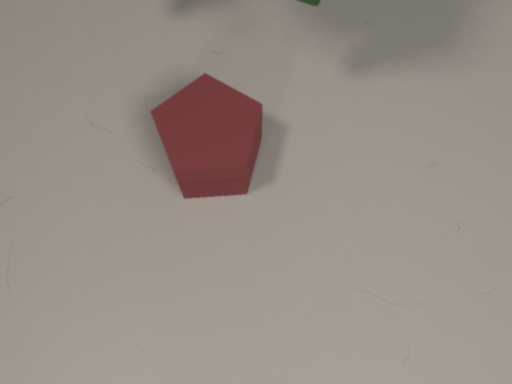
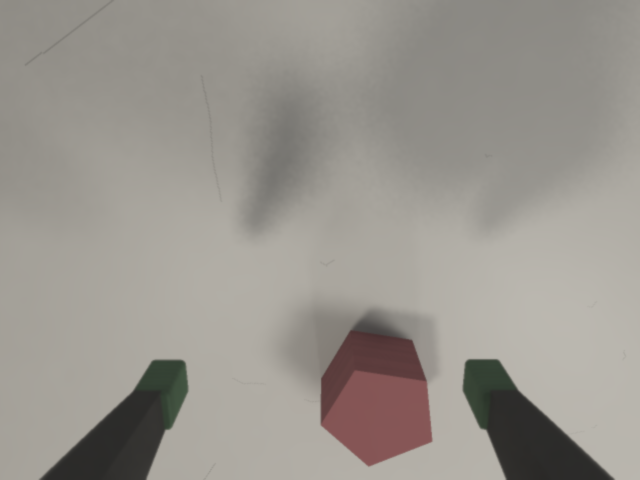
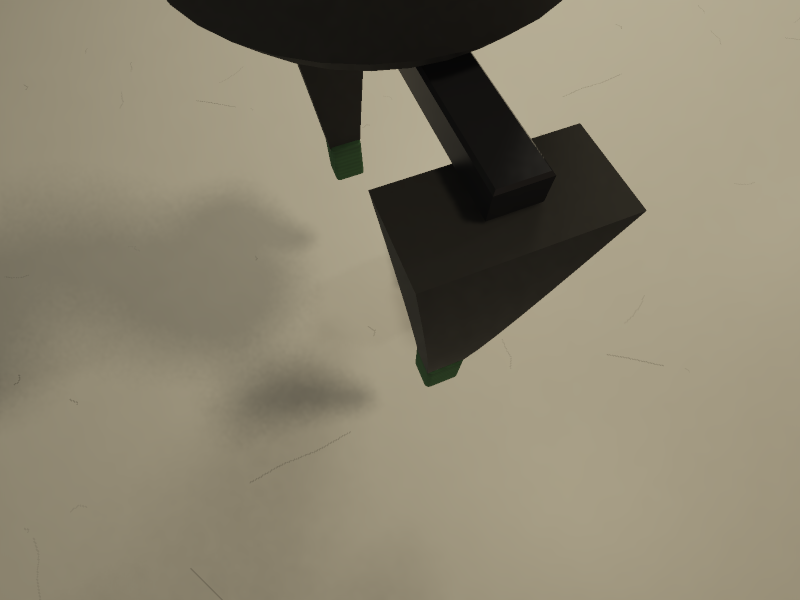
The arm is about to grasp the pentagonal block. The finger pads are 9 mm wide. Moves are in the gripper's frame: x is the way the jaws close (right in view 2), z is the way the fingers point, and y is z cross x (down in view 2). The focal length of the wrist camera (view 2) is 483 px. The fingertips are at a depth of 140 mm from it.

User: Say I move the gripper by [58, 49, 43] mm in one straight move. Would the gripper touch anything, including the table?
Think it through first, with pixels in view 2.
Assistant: Path of the gripper's tip: [325, 375] to [469, 419]
Height above the table: 70 mm to 27 mm
After 77 mm, a finger hits the pentagonal block at [333, 404].
Answer: Yes

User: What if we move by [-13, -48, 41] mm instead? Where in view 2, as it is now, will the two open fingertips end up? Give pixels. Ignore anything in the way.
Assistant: [169, 185] and [403, 184]

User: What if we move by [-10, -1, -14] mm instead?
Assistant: [137, 400] and [440, 400]

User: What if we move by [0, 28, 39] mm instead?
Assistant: [221, 382] and [429, 381]
